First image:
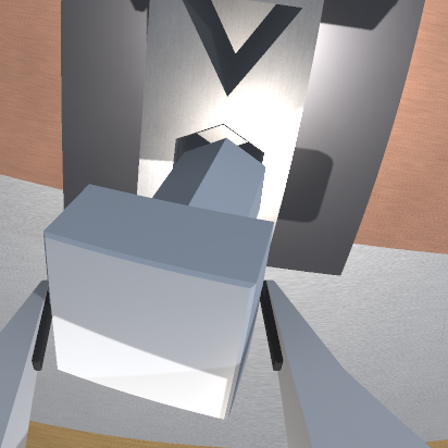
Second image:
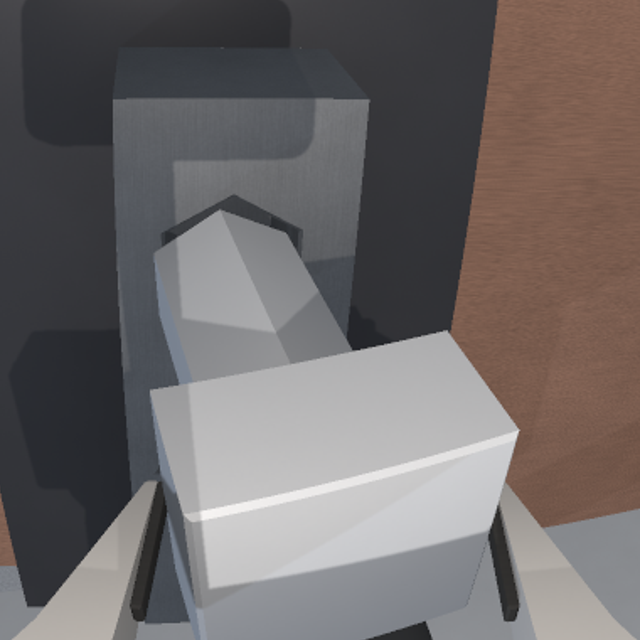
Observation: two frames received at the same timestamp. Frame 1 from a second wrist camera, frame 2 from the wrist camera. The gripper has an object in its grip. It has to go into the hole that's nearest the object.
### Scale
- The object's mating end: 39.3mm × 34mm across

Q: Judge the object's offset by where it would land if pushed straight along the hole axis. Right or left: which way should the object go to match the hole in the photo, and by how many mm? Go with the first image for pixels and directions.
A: Left, 3.4 mm

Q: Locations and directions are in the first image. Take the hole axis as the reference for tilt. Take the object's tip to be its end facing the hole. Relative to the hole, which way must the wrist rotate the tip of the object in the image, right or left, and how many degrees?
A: Left, 8 degrees

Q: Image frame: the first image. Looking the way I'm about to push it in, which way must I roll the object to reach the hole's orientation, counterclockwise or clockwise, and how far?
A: Clockwise, 4°.

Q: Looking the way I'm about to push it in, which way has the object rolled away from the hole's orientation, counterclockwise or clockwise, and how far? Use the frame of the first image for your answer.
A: Counterclockwise, 4°.

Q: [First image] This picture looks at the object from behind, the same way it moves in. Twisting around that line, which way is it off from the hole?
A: Counterclockwise.

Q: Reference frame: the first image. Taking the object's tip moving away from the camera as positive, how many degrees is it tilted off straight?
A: 6°

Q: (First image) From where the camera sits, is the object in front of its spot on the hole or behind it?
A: behind
